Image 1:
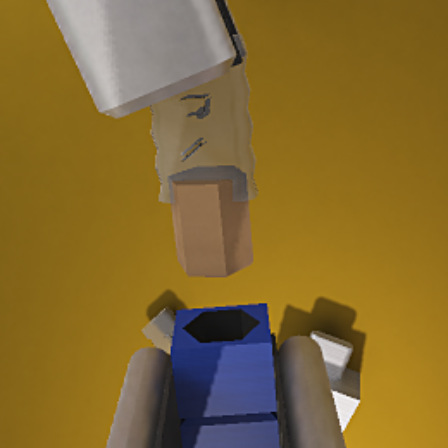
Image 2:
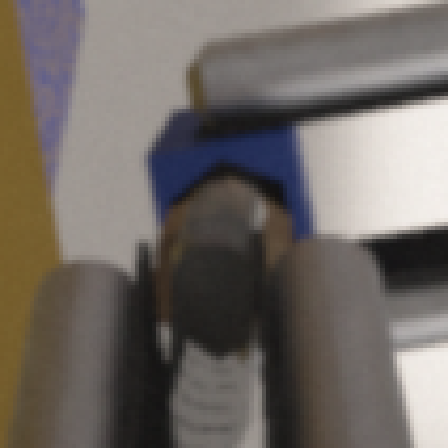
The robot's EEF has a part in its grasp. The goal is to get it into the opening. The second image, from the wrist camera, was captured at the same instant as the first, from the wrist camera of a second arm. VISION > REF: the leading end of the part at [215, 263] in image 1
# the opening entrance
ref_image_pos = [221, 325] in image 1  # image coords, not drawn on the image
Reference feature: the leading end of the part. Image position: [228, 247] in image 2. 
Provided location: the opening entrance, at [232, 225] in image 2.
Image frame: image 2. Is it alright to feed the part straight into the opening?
Not yet. Roll the part 13° counterclockwise, as seen from its rear end. Then slide it straight in.
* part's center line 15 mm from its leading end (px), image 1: [204, 158]
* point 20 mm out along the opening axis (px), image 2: [222, 277]
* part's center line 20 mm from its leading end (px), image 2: [217, 308]
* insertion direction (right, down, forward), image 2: [0.04, -0.02, 1.00]
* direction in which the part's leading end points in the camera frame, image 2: [0.04, -0.02, 1.00]
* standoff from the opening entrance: 9 mm
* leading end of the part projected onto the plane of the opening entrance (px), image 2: [233, 224]
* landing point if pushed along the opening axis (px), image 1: [221, 325]
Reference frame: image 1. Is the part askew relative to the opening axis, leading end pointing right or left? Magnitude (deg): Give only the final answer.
0°
